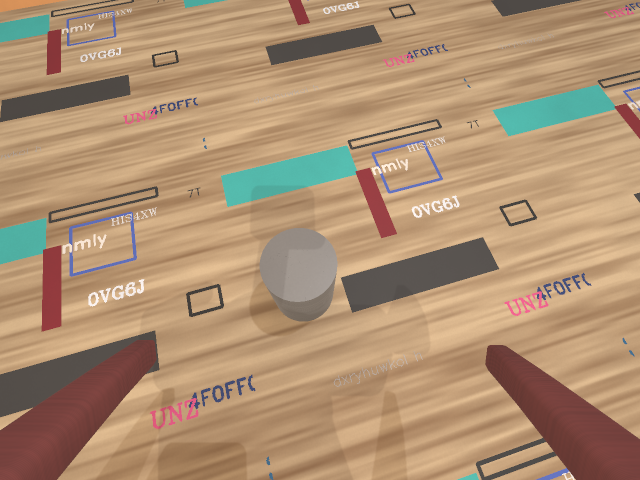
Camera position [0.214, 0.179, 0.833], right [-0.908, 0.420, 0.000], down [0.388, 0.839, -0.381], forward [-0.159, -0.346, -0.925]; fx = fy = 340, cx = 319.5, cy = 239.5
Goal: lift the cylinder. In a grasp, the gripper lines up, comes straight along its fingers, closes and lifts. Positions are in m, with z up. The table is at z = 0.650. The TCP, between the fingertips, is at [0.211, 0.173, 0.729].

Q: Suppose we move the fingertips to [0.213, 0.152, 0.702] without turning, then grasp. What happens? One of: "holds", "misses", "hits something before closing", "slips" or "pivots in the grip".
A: misses

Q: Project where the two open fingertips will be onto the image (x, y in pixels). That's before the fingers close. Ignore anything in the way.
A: [169, 307] and [418, 310]

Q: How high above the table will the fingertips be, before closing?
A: 0.052 m
